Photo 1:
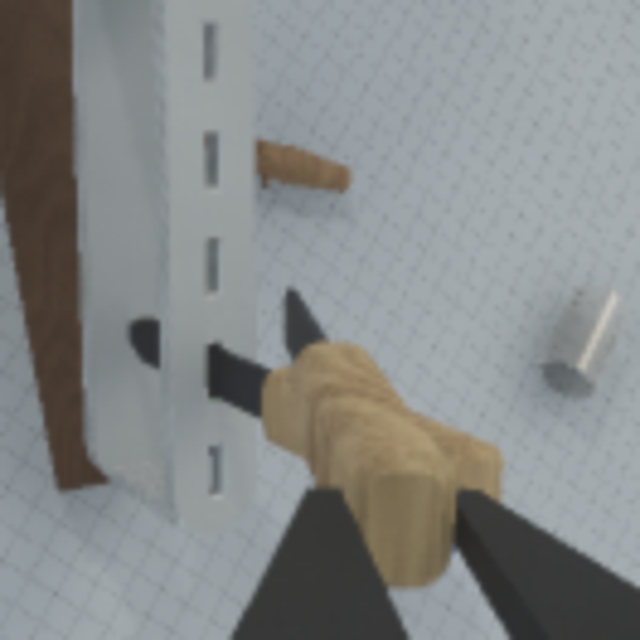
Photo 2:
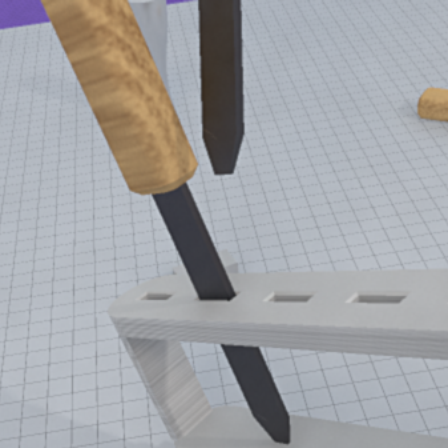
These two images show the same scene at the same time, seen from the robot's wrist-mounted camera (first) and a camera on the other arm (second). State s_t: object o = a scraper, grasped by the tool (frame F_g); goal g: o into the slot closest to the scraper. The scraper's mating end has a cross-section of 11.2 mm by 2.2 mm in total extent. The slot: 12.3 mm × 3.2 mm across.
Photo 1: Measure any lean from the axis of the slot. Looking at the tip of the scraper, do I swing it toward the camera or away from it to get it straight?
Toward

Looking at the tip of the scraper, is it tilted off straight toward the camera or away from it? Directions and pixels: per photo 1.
Away

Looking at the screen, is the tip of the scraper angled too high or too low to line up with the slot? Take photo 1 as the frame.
Too high

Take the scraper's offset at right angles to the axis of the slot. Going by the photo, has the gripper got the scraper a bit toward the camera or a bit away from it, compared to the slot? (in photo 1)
A bit away from the camera, 1.9 mm.

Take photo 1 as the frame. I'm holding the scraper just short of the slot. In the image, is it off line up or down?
down

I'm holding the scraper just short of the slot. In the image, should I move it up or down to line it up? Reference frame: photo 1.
up

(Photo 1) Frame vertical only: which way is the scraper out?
Toward the bottom
